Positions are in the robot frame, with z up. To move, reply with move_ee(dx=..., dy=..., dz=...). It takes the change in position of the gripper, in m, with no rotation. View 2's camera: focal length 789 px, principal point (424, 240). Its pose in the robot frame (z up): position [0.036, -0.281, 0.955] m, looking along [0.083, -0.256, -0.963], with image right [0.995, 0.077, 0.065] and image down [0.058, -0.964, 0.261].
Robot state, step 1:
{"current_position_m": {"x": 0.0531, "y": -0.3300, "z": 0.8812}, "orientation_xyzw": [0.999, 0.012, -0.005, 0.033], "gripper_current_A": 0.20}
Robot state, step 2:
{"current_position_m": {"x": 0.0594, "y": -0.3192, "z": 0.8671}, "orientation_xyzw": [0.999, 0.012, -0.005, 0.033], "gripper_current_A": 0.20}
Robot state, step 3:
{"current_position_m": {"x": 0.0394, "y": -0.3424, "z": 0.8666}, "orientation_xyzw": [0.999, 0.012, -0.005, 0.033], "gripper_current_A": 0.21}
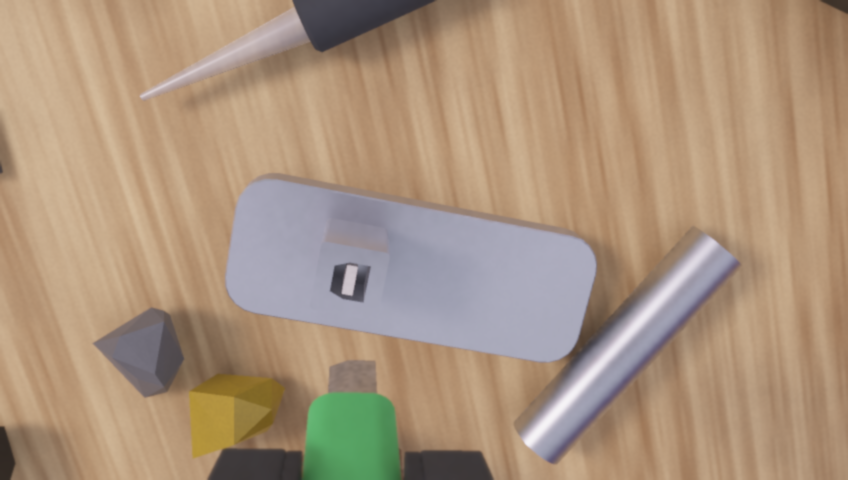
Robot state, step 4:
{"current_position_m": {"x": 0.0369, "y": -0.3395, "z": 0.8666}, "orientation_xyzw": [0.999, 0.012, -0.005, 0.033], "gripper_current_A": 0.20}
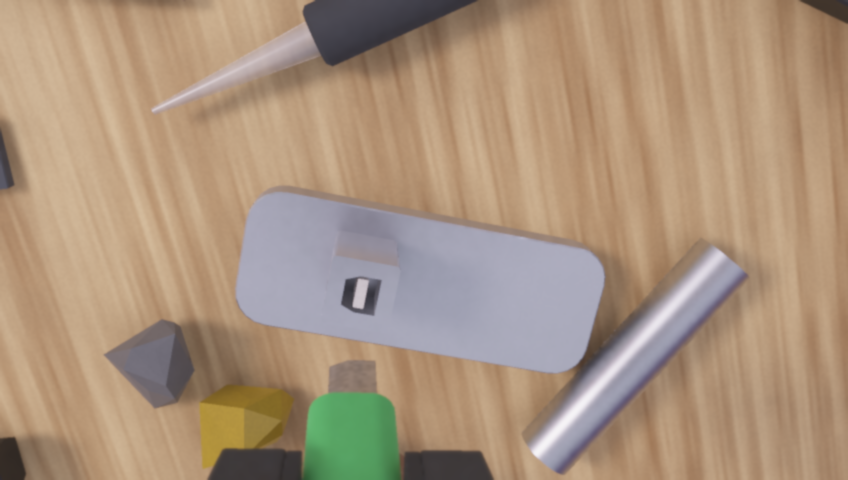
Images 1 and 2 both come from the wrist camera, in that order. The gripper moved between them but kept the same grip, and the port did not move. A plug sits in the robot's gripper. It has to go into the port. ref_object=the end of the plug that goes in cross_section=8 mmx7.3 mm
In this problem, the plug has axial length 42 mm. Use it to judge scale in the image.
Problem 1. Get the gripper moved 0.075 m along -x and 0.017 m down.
move_ee(dx=-0.0750, dy=0.0000, dz=-0.0170)

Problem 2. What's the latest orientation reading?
[0.999, 0.012, -0.005, 0.033]

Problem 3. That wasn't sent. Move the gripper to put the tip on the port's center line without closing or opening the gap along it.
move_ee(dx=0.0009, dy=0.0005, dz=0.0000)

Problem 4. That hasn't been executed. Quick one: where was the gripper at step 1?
{"x": 0.0531, "y": -0.3300, "z": 0.8812}
